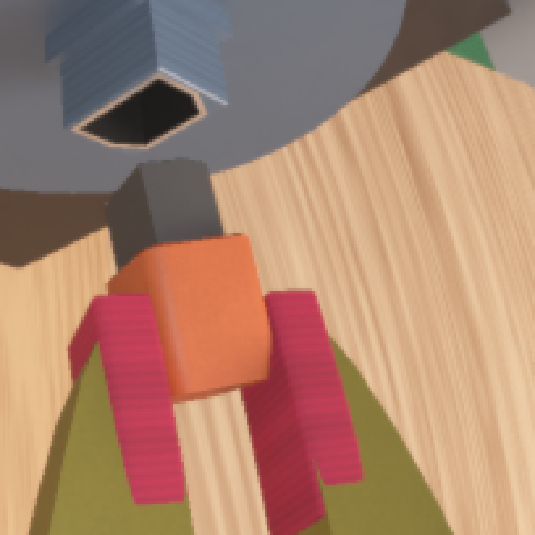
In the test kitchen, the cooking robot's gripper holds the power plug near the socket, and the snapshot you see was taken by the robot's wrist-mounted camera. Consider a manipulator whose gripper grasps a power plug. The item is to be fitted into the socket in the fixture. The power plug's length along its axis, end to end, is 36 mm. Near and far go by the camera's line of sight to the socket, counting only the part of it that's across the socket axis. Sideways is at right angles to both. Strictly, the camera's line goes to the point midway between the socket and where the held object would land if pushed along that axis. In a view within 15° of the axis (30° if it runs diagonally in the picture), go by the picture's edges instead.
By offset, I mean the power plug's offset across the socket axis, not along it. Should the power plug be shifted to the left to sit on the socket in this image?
Yes
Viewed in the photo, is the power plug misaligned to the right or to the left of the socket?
Right
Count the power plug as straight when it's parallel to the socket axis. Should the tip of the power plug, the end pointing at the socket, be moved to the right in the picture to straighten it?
Yes
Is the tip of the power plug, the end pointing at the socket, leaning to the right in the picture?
No
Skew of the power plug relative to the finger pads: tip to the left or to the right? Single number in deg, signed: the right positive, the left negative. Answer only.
-7
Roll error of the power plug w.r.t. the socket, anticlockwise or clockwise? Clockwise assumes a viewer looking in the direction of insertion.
anticlockwise
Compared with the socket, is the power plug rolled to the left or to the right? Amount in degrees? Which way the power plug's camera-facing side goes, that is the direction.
27° left
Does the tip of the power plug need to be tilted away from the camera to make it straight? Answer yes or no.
yes
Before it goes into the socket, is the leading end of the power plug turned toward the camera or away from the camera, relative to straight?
toward
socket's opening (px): (145, 117)
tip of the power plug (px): (155, 181)
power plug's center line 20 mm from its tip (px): (182, 297)
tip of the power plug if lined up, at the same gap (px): (150, 180)
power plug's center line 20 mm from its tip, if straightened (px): (163, 294)
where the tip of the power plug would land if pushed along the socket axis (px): (150, 118)
